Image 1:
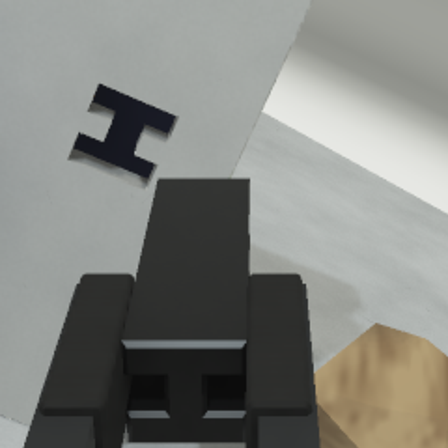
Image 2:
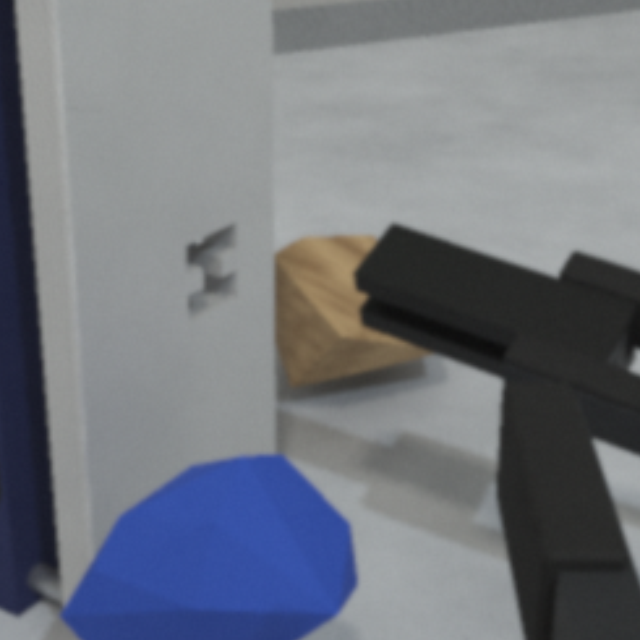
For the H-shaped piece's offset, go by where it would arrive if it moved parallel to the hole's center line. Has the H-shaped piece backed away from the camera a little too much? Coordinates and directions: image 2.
Yes
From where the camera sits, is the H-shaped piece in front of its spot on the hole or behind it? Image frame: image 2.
behind
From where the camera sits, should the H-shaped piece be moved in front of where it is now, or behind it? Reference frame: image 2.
in front
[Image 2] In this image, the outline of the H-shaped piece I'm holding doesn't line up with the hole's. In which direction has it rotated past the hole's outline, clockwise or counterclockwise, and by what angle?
Counterclockwise, 25°.
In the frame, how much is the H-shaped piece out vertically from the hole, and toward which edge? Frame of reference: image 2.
6.6 mm, toward the top edge
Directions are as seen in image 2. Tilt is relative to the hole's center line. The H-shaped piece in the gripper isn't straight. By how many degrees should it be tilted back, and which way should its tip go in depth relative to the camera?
3°, tip away from the camera
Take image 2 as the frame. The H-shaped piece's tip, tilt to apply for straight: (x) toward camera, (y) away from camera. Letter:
y
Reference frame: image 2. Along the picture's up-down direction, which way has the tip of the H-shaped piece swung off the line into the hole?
Upward
